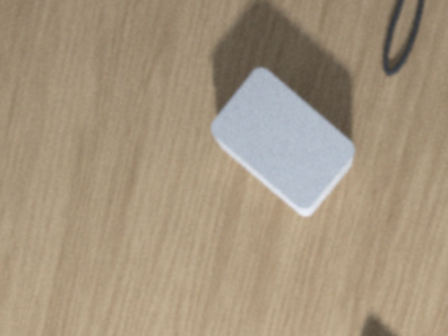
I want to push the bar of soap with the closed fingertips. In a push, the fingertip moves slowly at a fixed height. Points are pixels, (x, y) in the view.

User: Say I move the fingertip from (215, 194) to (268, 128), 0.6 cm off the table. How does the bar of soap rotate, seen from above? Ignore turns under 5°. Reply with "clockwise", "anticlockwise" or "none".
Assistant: clockwise
